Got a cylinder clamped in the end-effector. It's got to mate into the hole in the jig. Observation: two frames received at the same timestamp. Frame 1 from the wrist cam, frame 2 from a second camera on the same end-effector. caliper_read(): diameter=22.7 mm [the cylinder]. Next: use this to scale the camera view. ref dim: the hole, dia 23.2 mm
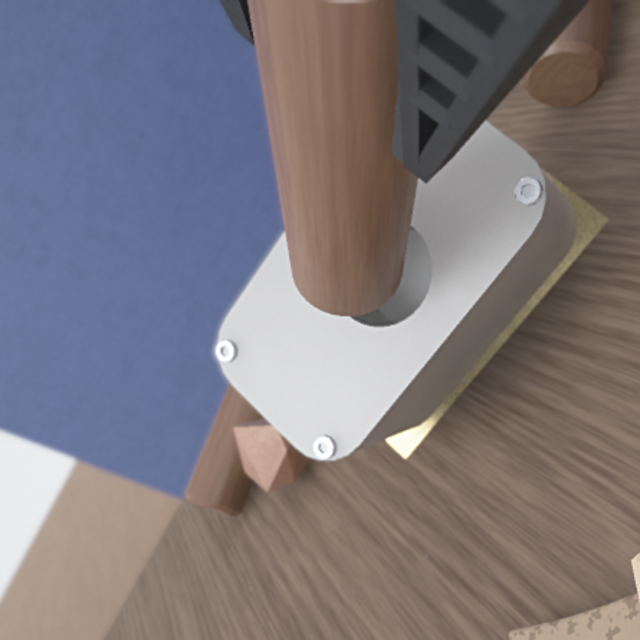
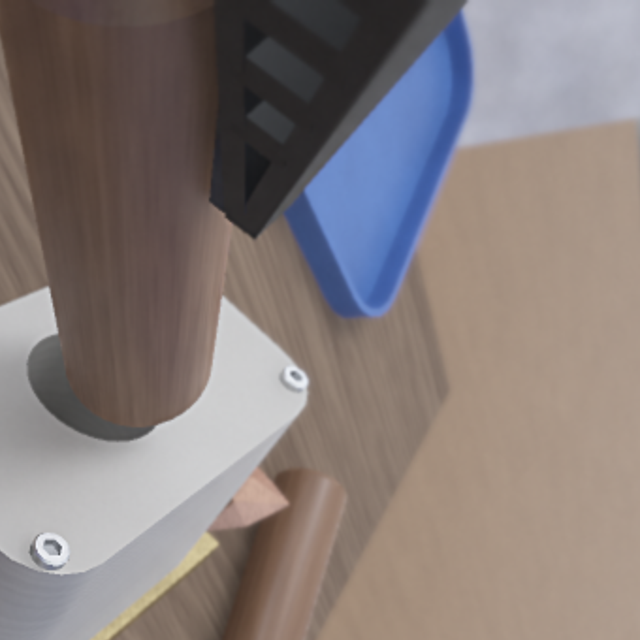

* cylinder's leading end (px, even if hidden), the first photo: (347, 269)
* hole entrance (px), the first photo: (379, 272)
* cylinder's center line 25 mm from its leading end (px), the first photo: (347, 202)
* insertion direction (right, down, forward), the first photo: [0.40, -0.08, 0.91]
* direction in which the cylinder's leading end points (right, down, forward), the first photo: [0.00, 0.30, 0.95]
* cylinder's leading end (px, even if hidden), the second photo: (138, 364)
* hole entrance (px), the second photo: (96, 385)
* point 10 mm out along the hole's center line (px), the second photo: (120, 340)
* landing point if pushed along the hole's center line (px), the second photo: (121, 394)
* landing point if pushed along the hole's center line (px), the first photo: (360, 271)

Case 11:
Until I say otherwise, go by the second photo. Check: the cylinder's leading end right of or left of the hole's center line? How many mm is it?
4.2 mm right

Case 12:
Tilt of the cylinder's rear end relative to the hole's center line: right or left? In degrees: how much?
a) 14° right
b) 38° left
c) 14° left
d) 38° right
c

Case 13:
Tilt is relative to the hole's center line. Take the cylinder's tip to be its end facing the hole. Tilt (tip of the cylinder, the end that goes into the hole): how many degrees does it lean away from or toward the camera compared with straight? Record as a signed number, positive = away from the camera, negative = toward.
29°

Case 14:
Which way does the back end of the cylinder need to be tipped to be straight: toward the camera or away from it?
The back end needs to be tipped away from the camera.

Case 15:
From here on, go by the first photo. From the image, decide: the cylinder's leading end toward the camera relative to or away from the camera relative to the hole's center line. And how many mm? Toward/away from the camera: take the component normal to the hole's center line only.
4.3 mm away
